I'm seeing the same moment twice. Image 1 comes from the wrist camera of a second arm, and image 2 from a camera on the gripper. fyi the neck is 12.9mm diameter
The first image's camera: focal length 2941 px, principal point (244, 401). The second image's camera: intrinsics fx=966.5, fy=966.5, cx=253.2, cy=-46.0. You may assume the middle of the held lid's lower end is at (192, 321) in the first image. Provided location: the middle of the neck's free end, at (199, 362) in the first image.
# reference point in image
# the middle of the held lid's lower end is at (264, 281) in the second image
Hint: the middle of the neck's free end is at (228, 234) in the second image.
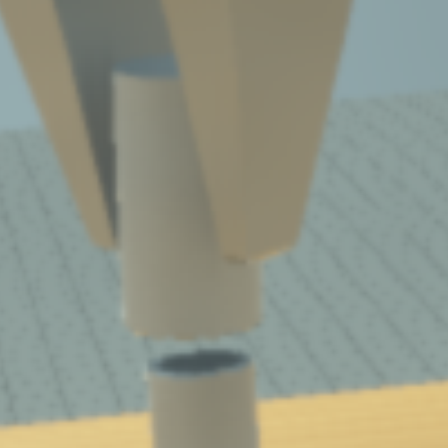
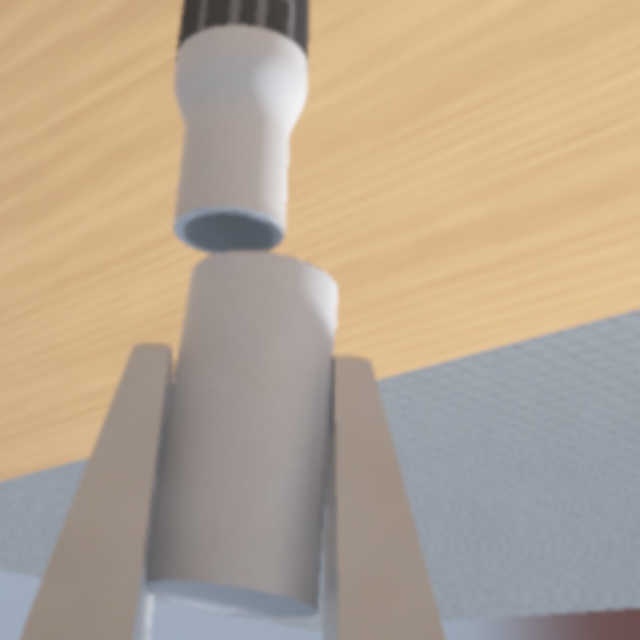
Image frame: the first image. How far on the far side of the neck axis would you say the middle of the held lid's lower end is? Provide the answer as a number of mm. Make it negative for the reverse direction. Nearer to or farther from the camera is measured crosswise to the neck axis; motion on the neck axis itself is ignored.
6
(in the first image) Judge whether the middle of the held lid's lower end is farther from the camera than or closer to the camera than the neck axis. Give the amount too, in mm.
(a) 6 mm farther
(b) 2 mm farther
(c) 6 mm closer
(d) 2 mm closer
a
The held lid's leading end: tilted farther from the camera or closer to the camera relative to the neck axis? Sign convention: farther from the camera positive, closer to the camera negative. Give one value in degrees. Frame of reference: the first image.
2
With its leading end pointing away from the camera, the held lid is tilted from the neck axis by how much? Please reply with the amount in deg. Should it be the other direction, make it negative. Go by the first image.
2
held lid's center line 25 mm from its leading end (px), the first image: (186, 117)
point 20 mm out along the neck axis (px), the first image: (186, 196)
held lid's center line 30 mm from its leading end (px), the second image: (230, 586)
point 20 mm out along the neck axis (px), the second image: (214, 419)
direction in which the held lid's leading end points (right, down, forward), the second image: [0.11, -0.75, 0.65]
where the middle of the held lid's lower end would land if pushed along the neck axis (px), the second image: (265, 251)
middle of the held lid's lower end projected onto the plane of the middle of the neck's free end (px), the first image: (195, 351)
